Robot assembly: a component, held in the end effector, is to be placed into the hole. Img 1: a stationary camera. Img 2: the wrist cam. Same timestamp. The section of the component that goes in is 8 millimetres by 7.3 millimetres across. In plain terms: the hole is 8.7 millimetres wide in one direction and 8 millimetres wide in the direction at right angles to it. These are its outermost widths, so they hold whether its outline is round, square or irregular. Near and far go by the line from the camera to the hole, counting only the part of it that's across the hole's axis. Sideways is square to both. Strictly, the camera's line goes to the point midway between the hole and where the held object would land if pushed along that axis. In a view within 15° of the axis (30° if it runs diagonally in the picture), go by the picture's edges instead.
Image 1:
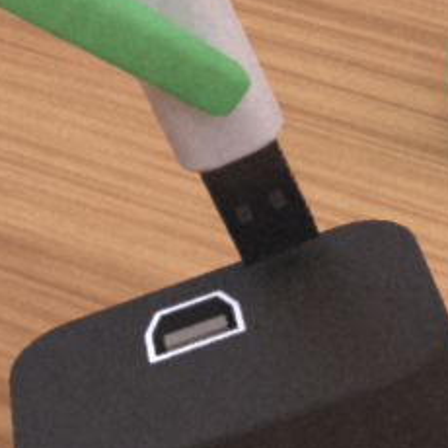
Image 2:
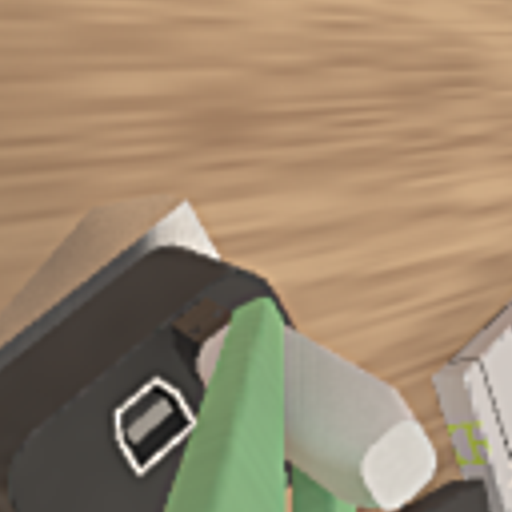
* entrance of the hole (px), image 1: [192, 324]
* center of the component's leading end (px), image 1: [278, 236]
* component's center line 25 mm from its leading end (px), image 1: [177, 27]
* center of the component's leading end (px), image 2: [201, 332]
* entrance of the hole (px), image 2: [152, 422]
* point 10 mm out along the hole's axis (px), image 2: [188, 445]
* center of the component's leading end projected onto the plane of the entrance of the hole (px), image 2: [192, 328]
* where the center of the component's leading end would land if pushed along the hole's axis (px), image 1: [286, 257]

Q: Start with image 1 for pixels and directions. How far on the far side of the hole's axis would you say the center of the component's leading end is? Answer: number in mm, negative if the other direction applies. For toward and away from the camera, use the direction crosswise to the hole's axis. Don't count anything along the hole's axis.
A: 6

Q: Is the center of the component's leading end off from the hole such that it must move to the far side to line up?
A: no

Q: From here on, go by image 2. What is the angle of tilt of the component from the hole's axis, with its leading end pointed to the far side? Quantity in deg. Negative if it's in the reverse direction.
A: 2

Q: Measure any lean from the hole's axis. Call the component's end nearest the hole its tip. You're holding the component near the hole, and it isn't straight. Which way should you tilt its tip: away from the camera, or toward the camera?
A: toward
